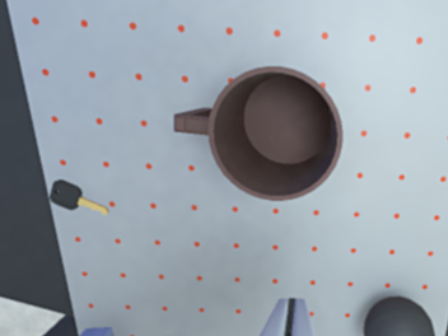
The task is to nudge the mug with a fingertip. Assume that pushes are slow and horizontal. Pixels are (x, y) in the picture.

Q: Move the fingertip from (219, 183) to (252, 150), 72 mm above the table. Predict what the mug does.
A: It slides along with almost no turn.
